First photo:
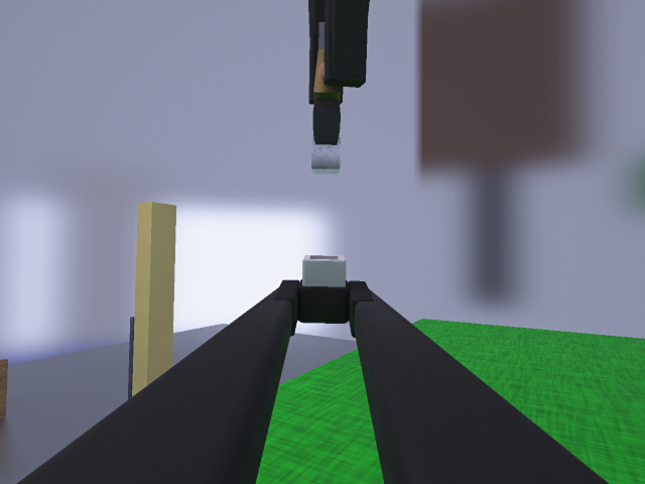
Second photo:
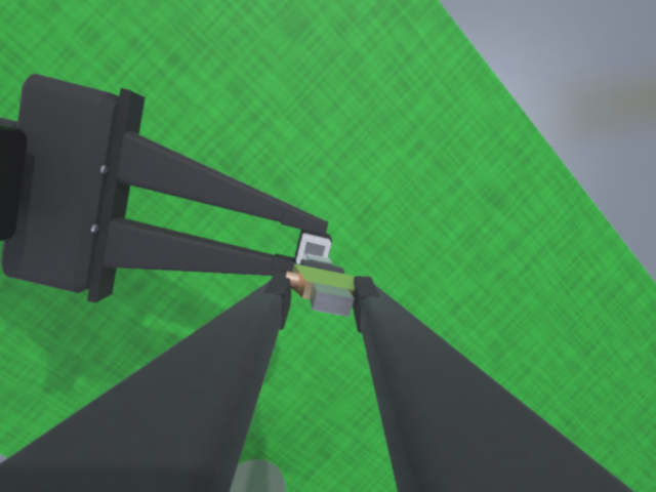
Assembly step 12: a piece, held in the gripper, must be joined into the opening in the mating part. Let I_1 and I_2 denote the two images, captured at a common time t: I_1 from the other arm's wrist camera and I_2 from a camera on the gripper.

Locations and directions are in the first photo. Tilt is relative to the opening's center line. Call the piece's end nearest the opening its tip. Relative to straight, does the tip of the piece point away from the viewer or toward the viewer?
toward

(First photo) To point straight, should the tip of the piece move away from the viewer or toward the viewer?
away

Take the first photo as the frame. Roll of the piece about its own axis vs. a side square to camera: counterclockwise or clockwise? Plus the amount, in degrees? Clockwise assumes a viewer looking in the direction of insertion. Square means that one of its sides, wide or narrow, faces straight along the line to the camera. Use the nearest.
0°

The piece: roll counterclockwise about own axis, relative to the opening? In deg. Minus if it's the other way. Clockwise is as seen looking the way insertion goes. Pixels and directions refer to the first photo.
0

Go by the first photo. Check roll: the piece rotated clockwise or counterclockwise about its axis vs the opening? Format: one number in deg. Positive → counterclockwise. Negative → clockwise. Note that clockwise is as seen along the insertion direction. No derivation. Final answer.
0

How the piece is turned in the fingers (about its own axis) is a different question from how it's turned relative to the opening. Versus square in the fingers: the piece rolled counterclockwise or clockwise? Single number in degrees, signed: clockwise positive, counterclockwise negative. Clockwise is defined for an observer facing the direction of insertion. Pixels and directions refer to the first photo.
11

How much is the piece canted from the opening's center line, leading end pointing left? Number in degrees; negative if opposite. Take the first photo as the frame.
0

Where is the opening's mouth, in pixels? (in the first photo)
[324, 257]

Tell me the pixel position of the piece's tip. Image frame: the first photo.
[325, 171]

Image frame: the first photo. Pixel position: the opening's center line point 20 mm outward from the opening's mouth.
[325, 207]

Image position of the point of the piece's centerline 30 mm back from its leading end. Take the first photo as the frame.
[326, 94]

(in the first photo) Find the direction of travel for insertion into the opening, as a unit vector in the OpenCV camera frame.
[-0.02, 1.00, 0.08]

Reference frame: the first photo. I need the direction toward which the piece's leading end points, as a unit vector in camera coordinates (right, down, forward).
[-0.02, 1.00, -0.01]

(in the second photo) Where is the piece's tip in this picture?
[315, 266]

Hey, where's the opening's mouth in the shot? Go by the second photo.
[313, 253]

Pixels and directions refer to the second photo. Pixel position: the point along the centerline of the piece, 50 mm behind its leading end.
[331, 300]

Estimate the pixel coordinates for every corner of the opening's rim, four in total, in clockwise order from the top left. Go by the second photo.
[306, 241], [325, 246], [321, 264], [301, 260]

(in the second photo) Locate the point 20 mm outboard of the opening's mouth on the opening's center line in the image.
[314, 260]

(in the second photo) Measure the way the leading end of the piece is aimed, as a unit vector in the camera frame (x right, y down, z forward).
[-0.14, -0.19, 0.97]

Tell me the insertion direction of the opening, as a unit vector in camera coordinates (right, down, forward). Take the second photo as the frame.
[-0.06, -0.17, 0.98]

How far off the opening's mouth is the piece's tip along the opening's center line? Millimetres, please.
33.8 mm

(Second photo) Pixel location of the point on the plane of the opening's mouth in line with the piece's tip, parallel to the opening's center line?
[314, 252]

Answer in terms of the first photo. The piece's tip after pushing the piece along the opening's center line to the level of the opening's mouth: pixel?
[323, 257]
